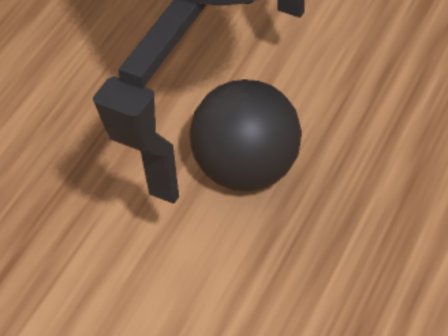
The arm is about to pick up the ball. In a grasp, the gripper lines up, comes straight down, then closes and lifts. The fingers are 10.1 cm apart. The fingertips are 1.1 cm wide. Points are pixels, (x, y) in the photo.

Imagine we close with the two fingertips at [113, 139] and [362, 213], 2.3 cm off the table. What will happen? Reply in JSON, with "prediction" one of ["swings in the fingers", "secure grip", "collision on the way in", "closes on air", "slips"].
{"prediction": "slips"}
